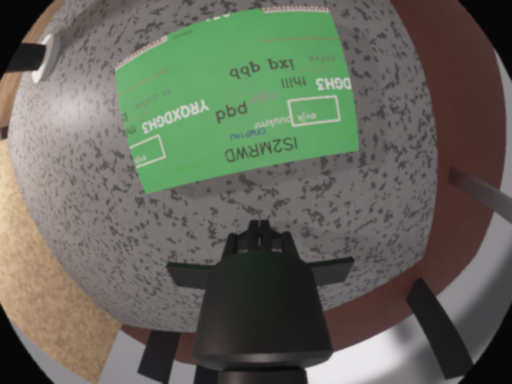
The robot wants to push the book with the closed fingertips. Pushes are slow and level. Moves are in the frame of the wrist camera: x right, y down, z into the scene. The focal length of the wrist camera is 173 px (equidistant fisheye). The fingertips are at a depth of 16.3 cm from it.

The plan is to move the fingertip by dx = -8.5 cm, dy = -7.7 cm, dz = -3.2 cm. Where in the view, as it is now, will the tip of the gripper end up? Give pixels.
[161, 139]

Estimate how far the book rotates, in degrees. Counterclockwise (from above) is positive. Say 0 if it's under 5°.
-26

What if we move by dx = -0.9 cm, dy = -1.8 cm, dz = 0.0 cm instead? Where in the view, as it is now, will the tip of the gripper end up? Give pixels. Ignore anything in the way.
[250, 206]

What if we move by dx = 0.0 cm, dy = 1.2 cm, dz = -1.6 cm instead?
[259, 241]
